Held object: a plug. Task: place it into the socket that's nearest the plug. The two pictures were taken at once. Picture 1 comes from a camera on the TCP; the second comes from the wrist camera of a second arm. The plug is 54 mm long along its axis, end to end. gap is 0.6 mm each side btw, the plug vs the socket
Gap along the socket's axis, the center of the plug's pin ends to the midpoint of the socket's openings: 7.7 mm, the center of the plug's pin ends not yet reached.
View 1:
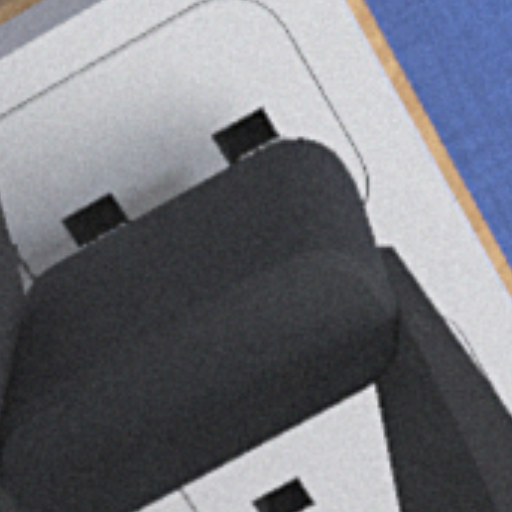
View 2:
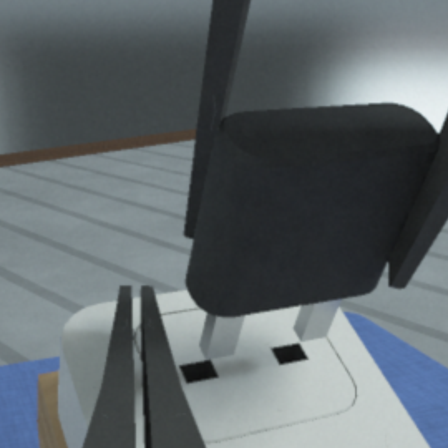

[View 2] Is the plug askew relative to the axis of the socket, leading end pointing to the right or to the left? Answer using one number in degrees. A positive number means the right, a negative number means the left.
0.0
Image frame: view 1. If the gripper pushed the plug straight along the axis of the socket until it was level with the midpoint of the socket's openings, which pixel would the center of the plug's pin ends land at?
(190, 182)
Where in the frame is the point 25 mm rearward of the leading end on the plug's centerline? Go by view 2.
(292, 256)
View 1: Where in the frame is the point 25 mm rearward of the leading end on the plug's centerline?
(193, 281)
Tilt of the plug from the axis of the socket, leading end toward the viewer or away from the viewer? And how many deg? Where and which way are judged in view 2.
0.0°
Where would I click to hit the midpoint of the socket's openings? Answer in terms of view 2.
(245, 362)
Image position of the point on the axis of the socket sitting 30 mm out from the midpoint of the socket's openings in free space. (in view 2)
(276, 262)
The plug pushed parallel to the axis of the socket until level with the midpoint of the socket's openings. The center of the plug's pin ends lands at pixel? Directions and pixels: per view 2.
(255, 366)
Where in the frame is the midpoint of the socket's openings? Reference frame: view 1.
(171, 180)
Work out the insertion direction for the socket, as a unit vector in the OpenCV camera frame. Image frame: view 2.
[-0.16, 0.69, 0.70]
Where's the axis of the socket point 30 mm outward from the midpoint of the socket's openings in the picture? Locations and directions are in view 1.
(170, 269)
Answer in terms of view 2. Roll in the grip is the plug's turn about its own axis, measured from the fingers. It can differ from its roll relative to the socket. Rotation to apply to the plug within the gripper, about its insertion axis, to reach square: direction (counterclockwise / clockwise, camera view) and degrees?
clockwise, 31.0°
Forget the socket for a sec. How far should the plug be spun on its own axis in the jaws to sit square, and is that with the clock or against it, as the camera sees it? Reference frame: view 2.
31.0 degrees with the clock
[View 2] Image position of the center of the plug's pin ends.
(263, 342)
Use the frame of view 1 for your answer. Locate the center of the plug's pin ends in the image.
(190, 203)
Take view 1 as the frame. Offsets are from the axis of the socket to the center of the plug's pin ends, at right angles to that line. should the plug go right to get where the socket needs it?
no
